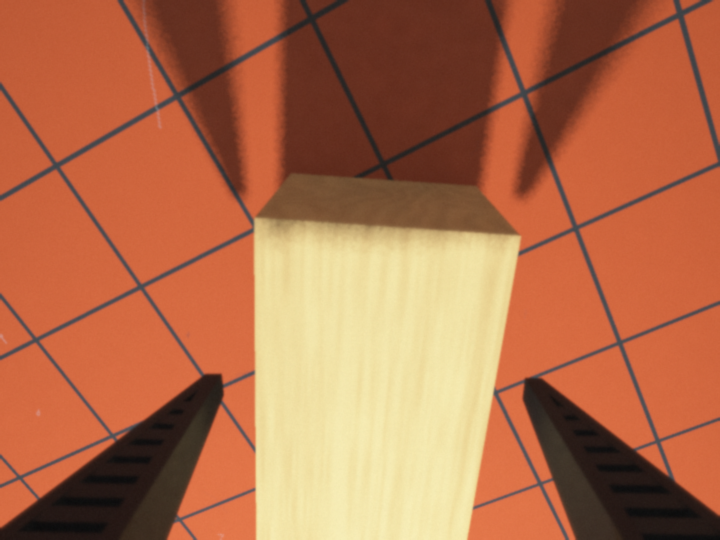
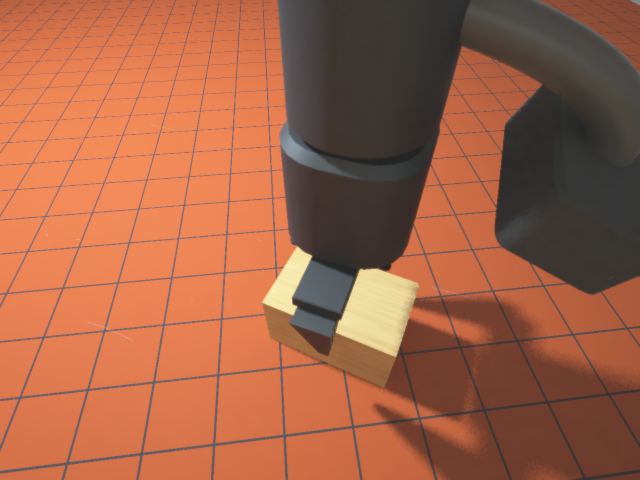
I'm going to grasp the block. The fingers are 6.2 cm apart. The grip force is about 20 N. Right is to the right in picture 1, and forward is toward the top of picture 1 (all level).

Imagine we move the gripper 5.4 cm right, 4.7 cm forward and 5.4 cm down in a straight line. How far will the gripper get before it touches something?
About 1.5 cm
